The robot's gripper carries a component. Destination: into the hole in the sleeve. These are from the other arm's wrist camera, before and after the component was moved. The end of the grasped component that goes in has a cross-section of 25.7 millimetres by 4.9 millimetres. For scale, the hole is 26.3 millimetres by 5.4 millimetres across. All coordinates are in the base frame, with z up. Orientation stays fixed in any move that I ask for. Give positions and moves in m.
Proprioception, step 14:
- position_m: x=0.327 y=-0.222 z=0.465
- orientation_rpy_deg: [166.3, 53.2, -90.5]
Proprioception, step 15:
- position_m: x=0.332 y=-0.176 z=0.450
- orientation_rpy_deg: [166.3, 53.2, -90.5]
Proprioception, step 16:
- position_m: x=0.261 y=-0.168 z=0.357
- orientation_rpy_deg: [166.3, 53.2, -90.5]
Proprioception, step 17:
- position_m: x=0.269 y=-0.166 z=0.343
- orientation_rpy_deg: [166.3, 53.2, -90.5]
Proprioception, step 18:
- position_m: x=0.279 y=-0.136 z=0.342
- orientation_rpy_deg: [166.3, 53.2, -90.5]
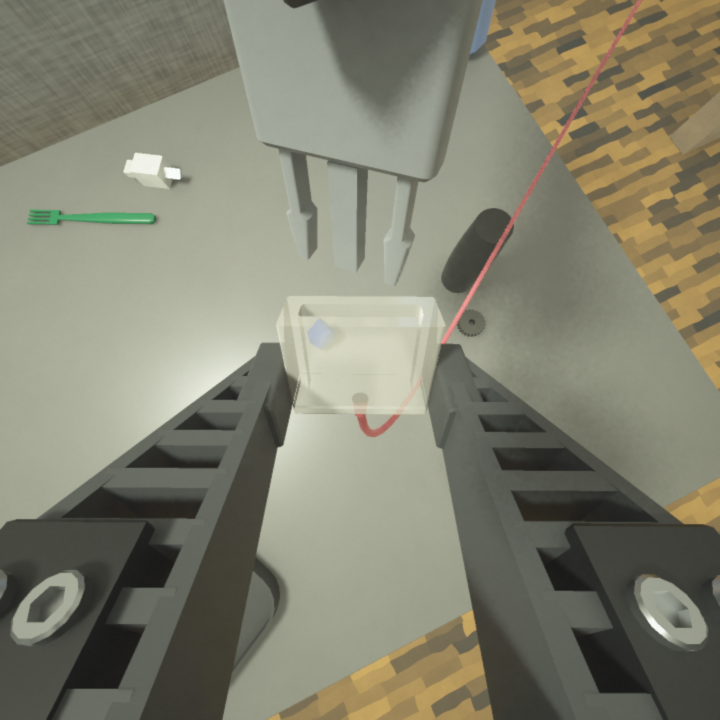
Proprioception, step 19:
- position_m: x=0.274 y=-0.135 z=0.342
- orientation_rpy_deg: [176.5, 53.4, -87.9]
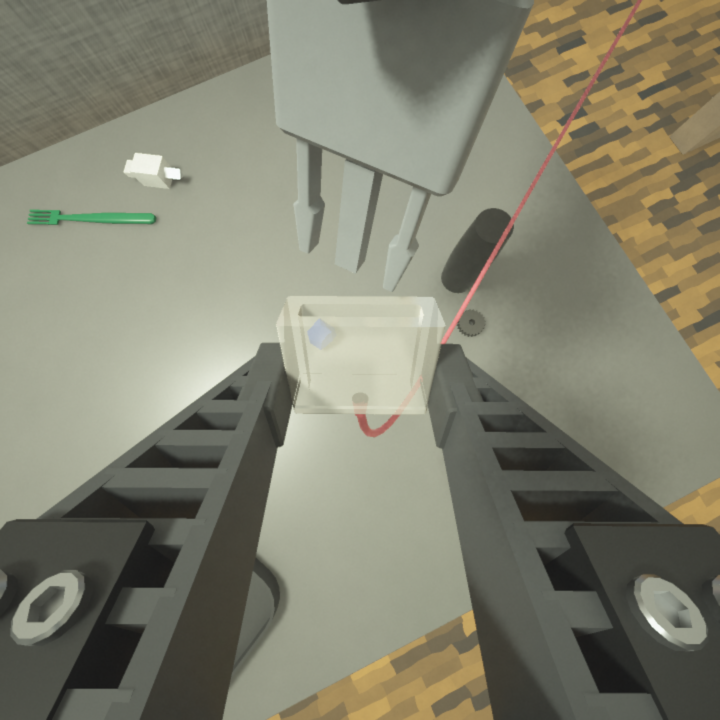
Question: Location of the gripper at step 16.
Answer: x=0.261 y=-0.168 z=0.357
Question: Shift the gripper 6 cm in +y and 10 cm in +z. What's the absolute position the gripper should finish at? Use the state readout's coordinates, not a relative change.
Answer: x=0.274 y=-0.075 z=0.442
